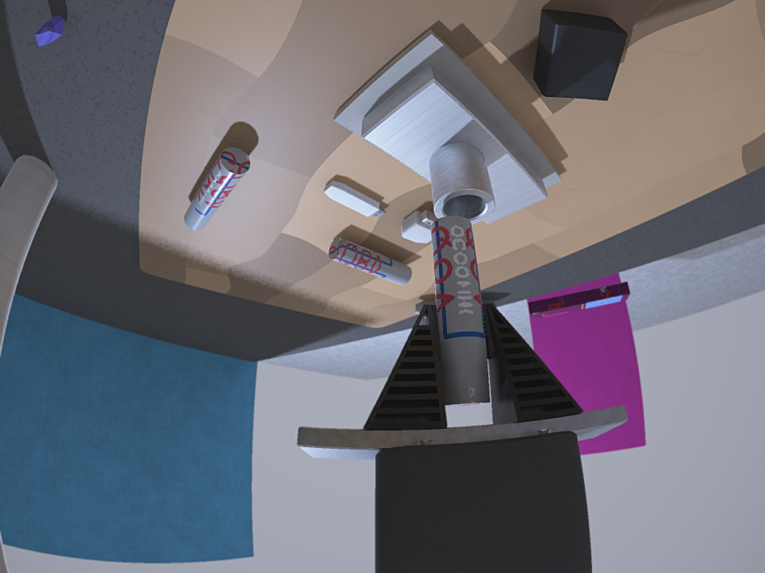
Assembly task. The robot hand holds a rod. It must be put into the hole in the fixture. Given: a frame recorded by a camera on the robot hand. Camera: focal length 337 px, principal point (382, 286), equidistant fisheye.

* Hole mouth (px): (465, 209)
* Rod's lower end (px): (451, 227)
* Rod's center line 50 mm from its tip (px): (462, 346)
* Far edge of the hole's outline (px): (466, 220)
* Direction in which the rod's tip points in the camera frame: [0.00, -0.92, 0.39]
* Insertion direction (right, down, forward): [0.00, -0.92, 0.39]
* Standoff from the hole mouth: 0.76 cm
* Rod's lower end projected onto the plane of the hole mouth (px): (449, 212)
